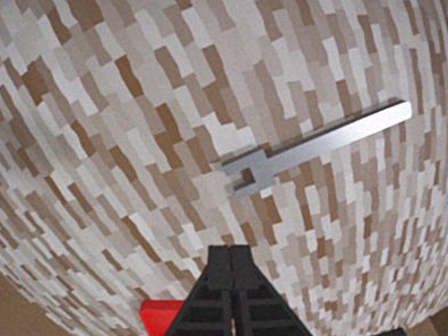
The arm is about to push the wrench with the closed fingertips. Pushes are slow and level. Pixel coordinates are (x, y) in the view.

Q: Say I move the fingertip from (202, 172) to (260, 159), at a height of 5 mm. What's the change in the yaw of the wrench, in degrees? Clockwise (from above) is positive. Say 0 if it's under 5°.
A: 0

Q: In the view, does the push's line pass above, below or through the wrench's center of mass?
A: Through it

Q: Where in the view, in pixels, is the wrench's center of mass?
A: (320, 143)

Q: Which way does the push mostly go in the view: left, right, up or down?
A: right
